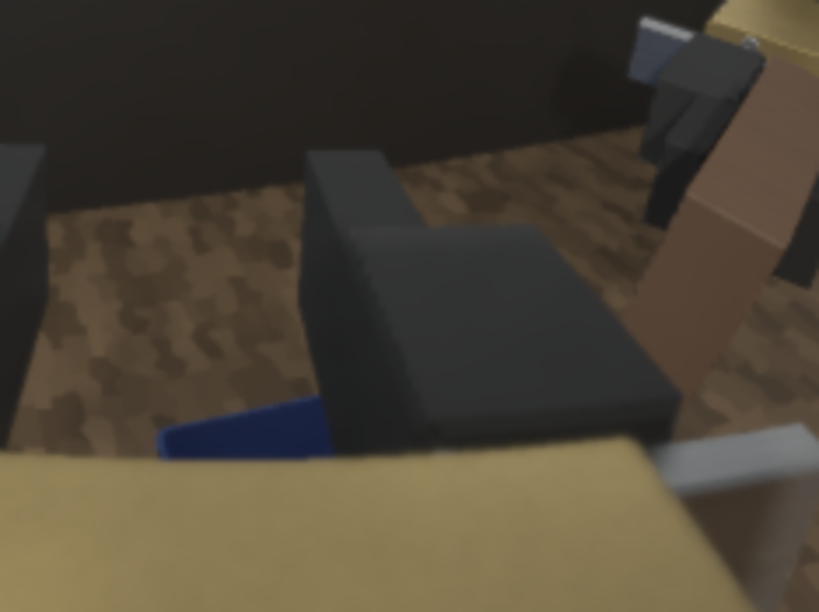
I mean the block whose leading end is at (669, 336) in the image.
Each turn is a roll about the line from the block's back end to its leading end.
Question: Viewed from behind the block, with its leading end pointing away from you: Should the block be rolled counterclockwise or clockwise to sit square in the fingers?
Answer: clockwise
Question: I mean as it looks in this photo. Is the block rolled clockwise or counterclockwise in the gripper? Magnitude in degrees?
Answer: clockwise, 8.3 degrees
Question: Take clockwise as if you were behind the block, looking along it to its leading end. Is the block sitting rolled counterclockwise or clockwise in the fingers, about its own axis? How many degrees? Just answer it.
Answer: counterclockwise, 8.3 degrees
